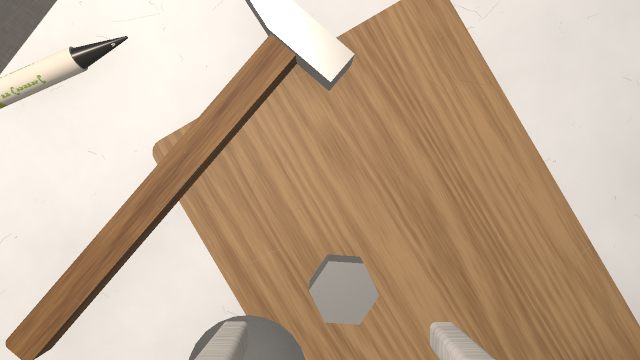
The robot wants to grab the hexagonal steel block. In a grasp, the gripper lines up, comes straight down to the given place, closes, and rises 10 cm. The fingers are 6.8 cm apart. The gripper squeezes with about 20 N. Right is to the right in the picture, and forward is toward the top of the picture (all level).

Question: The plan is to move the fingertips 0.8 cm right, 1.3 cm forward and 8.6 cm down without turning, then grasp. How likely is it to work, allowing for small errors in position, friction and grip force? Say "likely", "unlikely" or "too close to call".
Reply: too close to call

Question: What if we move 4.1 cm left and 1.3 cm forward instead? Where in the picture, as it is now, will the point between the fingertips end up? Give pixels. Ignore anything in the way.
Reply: (230, 300)

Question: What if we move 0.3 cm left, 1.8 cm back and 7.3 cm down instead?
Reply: (326, 313)

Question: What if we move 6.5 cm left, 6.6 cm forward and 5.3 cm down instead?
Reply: (206, 165)

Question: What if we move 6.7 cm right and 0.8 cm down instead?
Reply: (506, 326)

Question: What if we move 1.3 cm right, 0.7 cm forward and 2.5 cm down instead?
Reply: (366, 297)

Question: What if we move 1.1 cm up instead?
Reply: (341, 349)

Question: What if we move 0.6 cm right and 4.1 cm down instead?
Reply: (346, 299)
